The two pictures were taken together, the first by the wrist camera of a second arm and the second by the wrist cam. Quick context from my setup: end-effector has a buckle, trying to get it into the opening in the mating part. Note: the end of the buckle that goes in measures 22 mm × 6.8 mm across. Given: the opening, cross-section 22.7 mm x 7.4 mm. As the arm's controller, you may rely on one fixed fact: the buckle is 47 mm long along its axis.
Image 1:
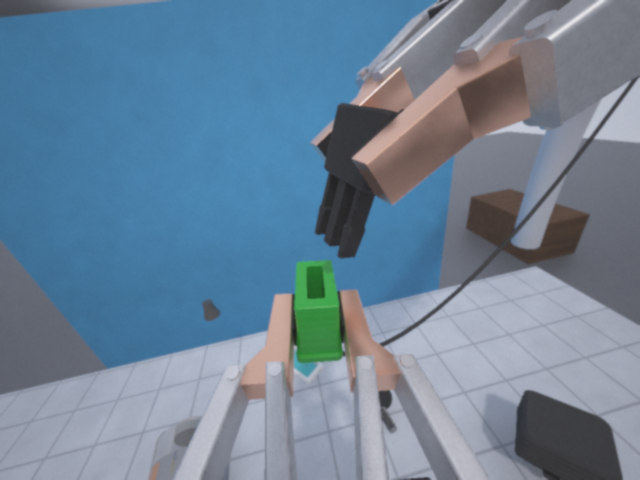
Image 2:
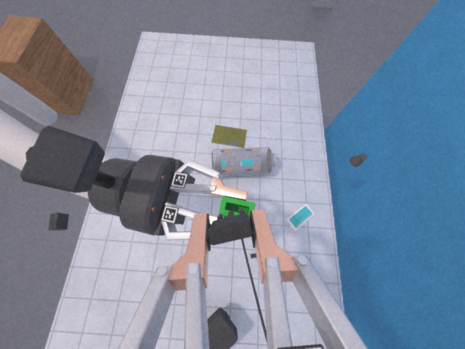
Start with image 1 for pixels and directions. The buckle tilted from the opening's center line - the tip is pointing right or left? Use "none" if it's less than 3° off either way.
left
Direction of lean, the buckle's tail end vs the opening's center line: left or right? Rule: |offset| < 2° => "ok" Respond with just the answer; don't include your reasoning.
right
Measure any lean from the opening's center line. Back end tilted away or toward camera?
away
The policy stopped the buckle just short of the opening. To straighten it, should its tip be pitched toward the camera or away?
Its tip should be pitched away from the camera.
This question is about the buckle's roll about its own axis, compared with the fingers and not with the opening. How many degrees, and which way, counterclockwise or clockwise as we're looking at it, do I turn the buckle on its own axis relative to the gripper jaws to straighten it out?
10 degrees clockwise
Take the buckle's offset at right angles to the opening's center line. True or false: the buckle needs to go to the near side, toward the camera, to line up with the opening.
False
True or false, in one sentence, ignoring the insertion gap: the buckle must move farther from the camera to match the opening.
True, it must move farther from the camera.
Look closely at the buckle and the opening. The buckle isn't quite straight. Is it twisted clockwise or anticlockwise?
anticlockwise
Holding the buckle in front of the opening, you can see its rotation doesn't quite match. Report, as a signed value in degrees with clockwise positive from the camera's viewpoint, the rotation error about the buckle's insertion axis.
-25 degrees
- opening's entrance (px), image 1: (315, 280)
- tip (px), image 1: (333, 244)
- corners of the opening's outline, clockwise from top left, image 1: (306, 266), (322, 265), (325, 298), (306, 299)
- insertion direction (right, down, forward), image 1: [0.04, 0.87, 0.48]
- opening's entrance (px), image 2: (237, 208)
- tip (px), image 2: (231, 215)
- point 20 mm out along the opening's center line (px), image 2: (237, 206)
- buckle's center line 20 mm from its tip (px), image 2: (231, 221)
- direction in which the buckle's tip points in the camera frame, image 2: [0.03, -0.02, 1.00]
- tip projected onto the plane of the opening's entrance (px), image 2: (231, 215)
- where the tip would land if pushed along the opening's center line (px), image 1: (334, 284)
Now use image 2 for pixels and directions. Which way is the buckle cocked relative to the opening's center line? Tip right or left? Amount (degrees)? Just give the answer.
1° right
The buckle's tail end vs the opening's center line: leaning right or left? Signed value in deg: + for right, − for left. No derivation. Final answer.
-1
